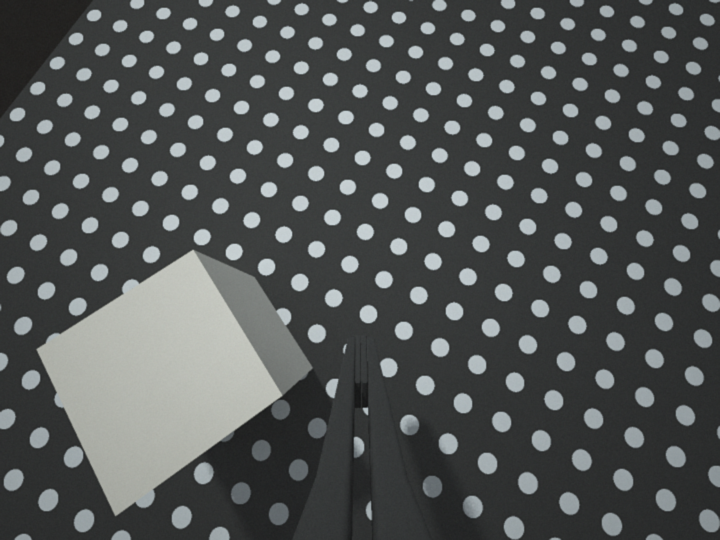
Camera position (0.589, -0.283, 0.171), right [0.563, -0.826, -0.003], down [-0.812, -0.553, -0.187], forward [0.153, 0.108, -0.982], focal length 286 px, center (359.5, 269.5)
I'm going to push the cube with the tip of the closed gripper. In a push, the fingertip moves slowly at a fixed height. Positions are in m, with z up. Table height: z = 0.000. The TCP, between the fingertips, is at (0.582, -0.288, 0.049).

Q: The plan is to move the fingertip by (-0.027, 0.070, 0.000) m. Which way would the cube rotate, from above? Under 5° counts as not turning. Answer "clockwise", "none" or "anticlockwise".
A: anticlockwise

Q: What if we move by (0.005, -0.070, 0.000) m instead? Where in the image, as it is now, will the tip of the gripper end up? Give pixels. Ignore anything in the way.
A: (516, 441)
